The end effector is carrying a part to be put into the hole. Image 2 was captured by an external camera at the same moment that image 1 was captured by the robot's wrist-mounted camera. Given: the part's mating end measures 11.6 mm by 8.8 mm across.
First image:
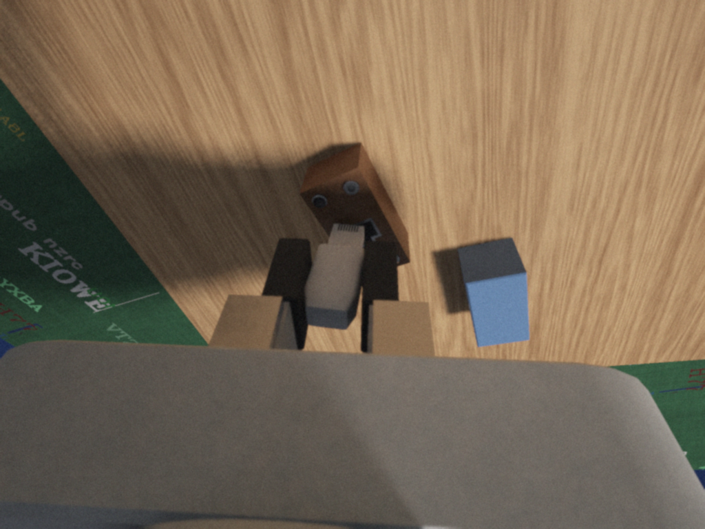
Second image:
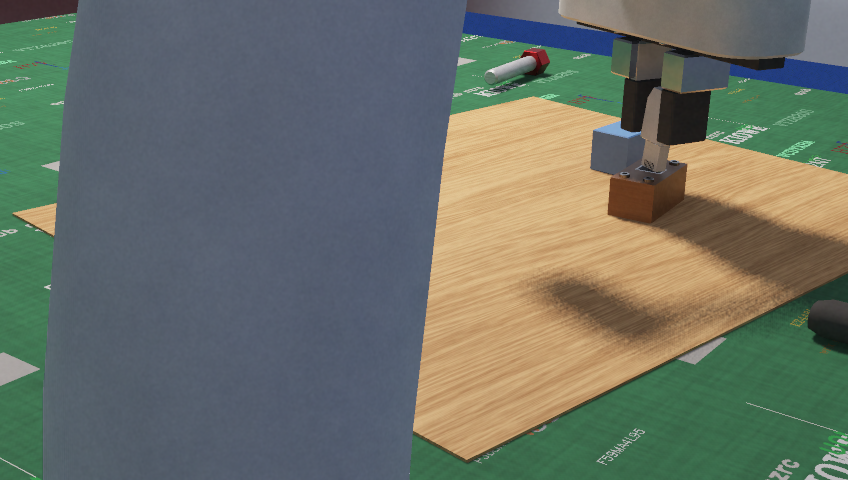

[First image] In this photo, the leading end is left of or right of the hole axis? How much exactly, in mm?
Left, 4 mm
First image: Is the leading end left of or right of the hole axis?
Left
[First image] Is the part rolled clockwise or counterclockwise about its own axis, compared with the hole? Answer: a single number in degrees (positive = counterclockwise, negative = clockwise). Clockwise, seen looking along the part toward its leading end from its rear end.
-28
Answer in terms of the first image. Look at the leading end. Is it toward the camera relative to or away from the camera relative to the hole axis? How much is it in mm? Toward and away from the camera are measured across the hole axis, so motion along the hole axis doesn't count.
Toward, 2 mm
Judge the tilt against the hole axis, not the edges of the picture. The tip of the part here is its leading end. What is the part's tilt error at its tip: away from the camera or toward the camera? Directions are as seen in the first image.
The tip is off by 3° toward the camera.
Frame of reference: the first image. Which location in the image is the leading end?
(349, 231)
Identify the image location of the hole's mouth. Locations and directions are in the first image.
(360, 232)
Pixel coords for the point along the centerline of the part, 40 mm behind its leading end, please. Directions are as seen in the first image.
(328, 312)
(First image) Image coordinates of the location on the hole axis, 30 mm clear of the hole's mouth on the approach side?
(355, 287)
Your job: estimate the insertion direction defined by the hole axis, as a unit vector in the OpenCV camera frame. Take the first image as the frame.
[0.06, -0.66, 0.74]
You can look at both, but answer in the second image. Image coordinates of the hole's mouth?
(650, 169)
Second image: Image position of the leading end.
(653, 167)
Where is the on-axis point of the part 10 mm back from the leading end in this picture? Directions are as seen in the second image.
(656, 149)
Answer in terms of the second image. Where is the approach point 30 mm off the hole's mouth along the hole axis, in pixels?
(655, 114)
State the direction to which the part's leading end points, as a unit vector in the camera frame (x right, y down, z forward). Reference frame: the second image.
[-0.11, 0.91, 0.40]
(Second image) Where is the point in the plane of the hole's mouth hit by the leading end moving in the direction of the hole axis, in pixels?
(652, 172)
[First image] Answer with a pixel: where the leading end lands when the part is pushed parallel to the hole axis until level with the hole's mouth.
(349, 227)
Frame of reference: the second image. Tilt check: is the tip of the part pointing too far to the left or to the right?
left
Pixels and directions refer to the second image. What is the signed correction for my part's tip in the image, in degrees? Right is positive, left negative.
5°
